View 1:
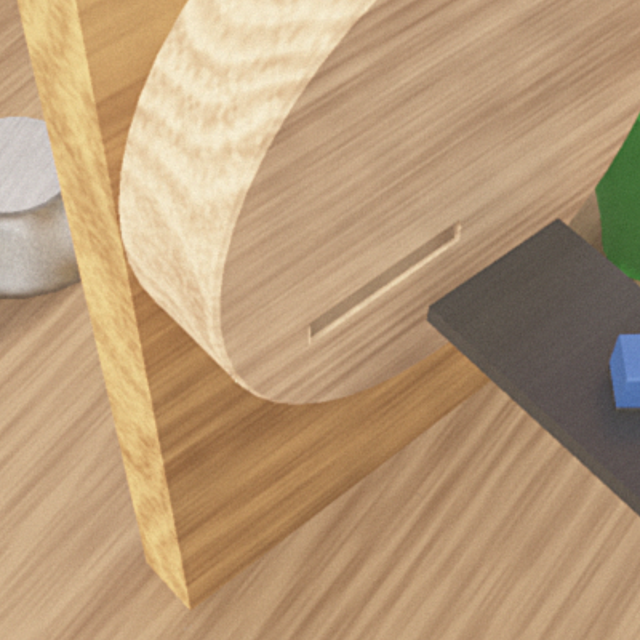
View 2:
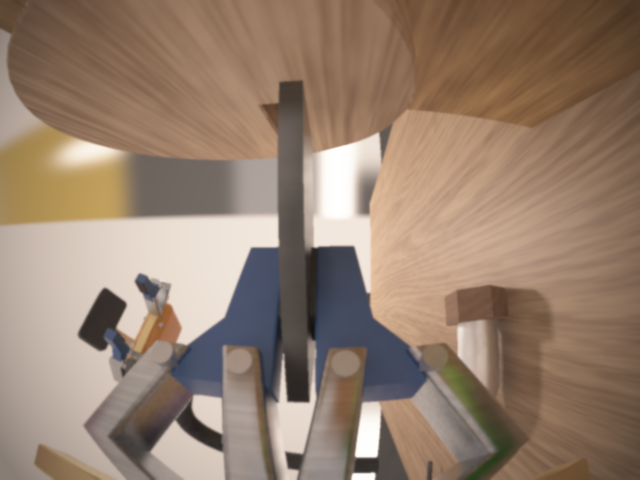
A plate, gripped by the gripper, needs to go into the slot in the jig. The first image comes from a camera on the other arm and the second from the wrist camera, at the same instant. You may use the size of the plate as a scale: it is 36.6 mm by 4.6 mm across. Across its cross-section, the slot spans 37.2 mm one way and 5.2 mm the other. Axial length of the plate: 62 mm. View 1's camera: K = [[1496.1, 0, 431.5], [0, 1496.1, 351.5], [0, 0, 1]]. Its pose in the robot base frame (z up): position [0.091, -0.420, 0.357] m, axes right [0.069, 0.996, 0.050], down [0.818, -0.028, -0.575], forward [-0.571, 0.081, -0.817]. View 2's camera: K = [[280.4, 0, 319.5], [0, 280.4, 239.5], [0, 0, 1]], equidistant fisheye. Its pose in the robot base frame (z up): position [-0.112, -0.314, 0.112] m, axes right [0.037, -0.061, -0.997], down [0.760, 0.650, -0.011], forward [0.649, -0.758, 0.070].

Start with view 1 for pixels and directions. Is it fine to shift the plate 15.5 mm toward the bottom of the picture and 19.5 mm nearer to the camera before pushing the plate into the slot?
Not yet. Twist the plate 3° anticlockwise, as seen from its tail end. Then make that move, and guide it straight in.

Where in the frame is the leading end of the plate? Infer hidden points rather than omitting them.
(493, 267)

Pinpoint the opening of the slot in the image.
(387, 280)

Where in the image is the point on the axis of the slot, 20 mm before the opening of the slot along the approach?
(459, 344)

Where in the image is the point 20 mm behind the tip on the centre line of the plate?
(564, 330)

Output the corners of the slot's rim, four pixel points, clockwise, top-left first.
(312, 323), (458, 222), (456, 239), (312, 340)

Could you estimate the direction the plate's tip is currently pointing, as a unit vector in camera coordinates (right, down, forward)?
[-0.68, -0.63, 0.37]

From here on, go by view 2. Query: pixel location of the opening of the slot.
(282, 128)

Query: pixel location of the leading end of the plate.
(299, 117)

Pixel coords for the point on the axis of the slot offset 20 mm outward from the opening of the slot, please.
(280, 185)

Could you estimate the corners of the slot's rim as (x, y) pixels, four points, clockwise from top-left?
(260, 105), (278, 104), (298, 144), (285, 144)

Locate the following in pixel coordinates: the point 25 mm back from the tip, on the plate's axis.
(300, 216)

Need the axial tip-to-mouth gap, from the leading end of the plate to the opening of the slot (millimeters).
6.4 mm

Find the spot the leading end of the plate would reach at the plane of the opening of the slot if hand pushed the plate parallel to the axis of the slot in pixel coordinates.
(300, 95)

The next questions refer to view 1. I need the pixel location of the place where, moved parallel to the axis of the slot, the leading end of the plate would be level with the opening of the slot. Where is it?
(471, 248)

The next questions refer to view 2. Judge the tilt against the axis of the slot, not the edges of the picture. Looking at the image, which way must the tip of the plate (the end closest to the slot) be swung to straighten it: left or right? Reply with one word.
right
